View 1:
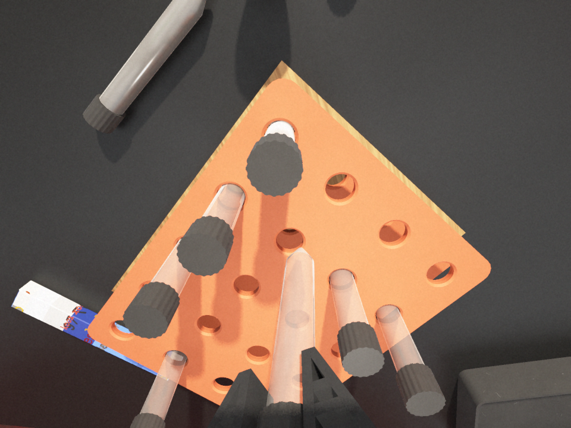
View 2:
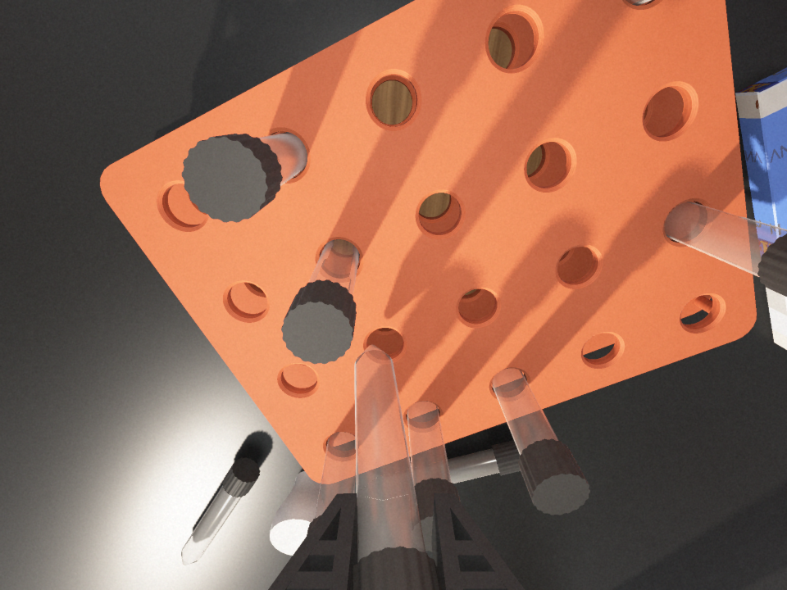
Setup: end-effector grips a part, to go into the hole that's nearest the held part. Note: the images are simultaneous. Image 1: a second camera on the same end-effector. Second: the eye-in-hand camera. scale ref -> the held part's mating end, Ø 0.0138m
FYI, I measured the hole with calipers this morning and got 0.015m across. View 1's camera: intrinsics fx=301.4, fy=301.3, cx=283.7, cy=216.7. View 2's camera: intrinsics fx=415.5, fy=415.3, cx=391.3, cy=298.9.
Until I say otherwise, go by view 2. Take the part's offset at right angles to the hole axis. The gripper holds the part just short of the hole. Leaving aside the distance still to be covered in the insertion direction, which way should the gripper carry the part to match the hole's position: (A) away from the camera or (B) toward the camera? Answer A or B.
A

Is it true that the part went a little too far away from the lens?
No

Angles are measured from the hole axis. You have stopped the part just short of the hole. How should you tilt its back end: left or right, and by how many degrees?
Left, 4°

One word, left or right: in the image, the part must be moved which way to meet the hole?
right

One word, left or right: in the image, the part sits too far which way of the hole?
left
